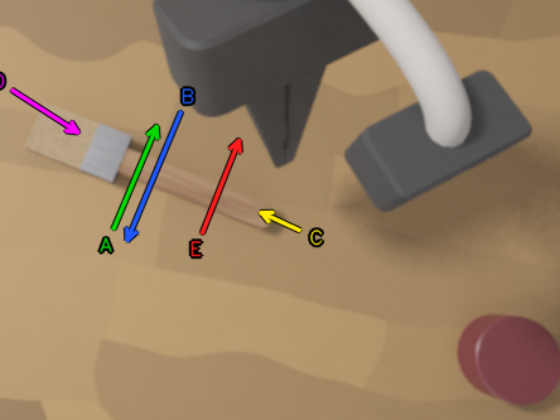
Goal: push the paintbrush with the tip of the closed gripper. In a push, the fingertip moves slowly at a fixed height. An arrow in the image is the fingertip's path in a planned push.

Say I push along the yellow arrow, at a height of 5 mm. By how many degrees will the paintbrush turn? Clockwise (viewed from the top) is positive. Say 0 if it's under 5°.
0
